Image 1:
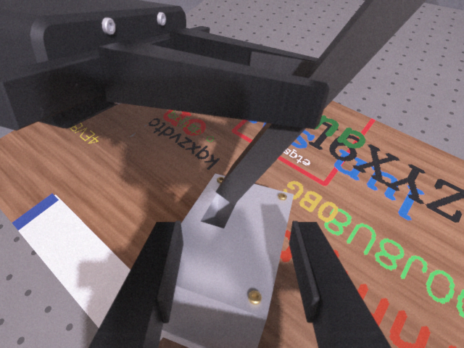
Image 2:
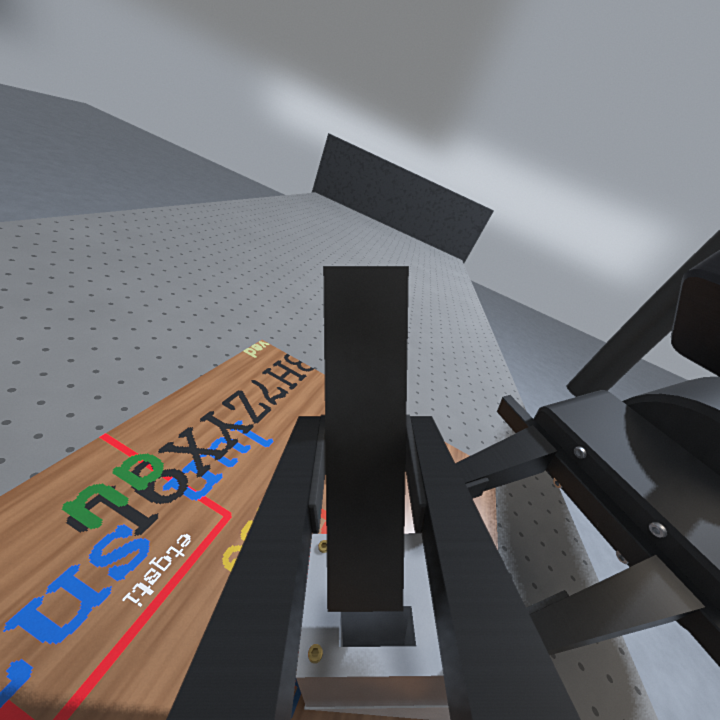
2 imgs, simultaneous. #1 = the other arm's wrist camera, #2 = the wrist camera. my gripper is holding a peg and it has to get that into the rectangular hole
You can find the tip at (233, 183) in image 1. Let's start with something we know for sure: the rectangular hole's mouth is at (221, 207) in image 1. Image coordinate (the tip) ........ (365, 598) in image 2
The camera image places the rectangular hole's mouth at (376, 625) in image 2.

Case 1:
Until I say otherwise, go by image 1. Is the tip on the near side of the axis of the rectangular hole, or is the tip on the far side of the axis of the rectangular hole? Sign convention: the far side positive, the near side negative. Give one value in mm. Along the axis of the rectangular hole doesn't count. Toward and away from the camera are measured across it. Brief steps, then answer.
Image 1: tip at (233, 183), rectangular hole at (221, 207)
Image 2: tip at (365, 598), rectangular hole at (376, 625)
Let g be the gap along the axis, d the offset away from image 1's camera, and s the offset to the right in image 1
s ≈ 4.2 mm
In image 1 it looks 11.6 mm out along the axis: 0.75 g + 0.66 d - 0.01 s = 11.6
In image 2 it looks -4.6 mm across the axis (right is positive): -0.92 d - 0.39 s = -4.6
Solving: g = 12.7 mm, d = 3.2 mm
Final answer: 3.2

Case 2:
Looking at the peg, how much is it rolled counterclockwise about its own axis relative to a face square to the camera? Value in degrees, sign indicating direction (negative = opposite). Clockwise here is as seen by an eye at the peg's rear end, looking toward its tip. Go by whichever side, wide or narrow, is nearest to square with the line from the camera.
7

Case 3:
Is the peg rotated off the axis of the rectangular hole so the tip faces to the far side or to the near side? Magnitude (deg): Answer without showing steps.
7° to the far side
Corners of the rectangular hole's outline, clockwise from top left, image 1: (219, 189), (240, 195), (224, 228), (200, 221)
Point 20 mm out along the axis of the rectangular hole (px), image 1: (225, 173)
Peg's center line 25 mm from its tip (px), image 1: (264, 147)
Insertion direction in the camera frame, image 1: [-0.10, 0.82, 0.56]
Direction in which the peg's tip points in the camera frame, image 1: [-0.51, 0.62, 0.59]
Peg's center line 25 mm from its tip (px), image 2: (365, 528)
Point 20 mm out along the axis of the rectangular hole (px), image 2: (378, 600)
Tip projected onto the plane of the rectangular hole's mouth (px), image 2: (364, 614)
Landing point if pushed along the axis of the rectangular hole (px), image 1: (230, 204)
